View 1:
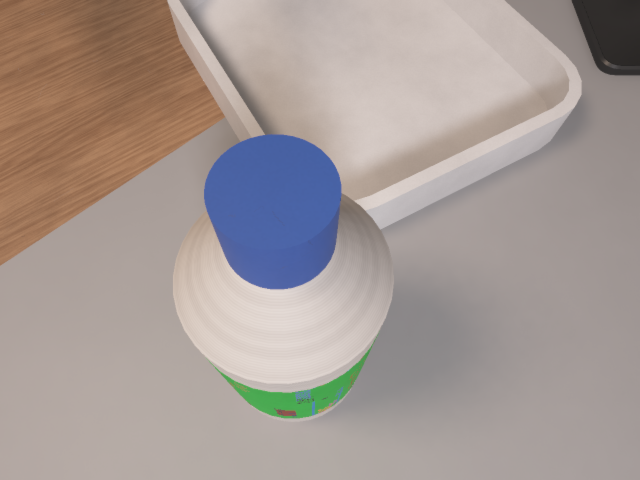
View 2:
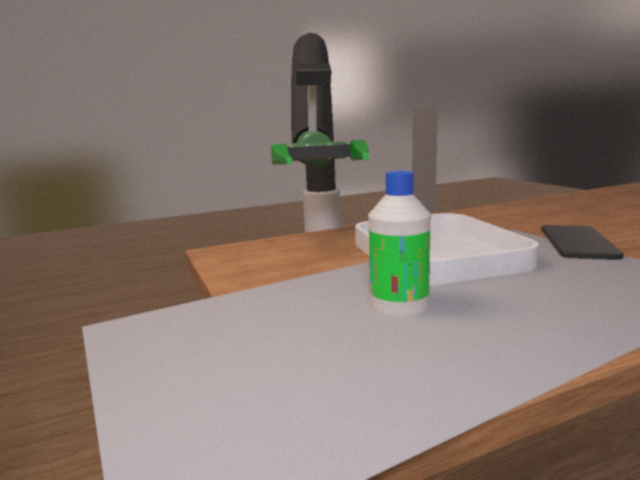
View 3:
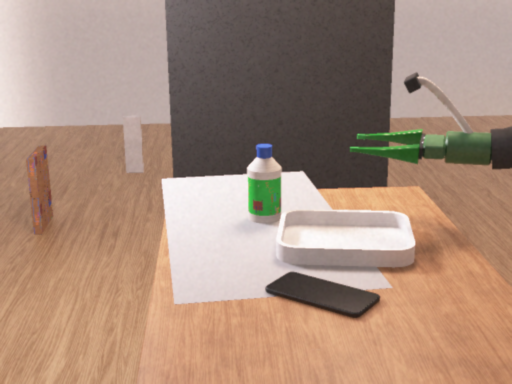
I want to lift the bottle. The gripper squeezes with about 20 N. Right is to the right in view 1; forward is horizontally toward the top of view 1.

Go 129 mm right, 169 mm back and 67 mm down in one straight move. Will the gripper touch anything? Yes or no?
No
